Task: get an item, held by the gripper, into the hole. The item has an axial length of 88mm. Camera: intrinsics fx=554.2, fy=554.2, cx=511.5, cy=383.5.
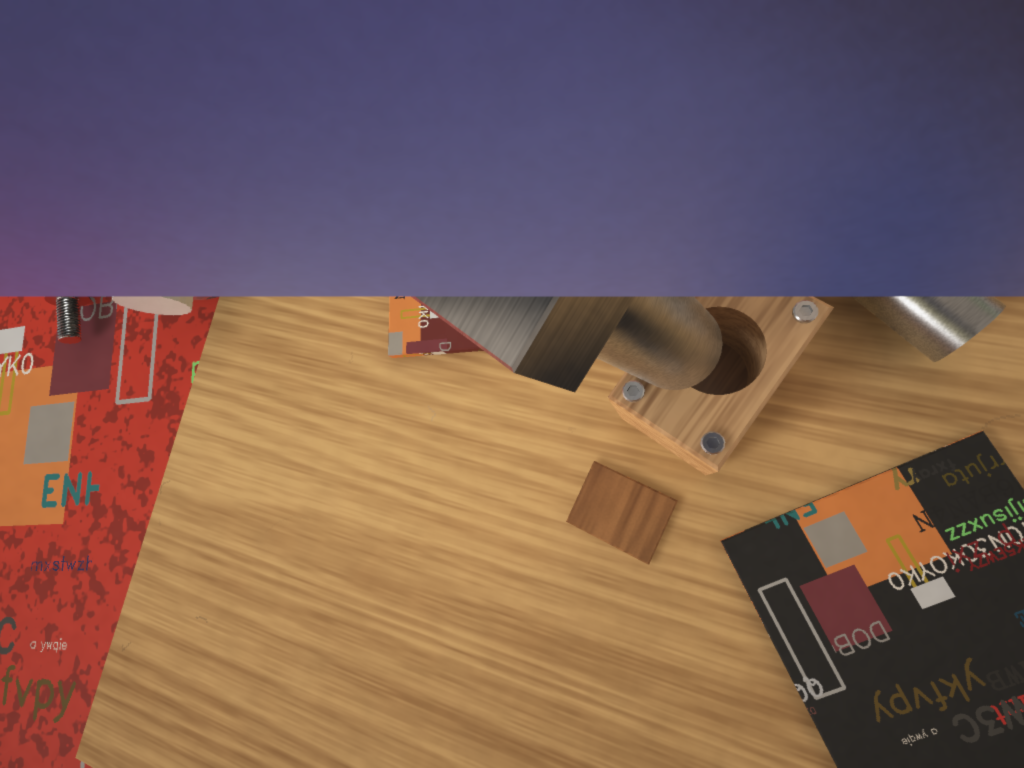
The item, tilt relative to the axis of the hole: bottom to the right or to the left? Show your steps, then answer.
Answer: Bottom at [675, 346]
30 mm back along its center line: [637, 318]
If it were straight, that would be at [677, 313]
The difference has a component of 40.8 px to the left
At about 4.6 px/mm, that's 40.8 / 4.6 = 8.9 mm
Its back end leans asin(8.9 / 30) = 17° that way, so its bottom points to the right
So: right

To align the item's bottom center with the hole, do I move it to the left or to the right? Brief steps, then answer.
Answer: Bottom at [675, 346], hole at [717, 350]
Gap along the axis ≈ 8.9 mm
Pushed straight in, it lands at [675, 353]
Its miss has a component of 42.3 px to the left
Scale that way ≈ 3.68 px/mm
Offset = 42.3 / 3.68 = 11.5 mm
So: right
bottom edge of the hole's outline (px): [720, 394]
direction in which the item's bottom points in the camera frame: [0.54, 0.16, 0.83]
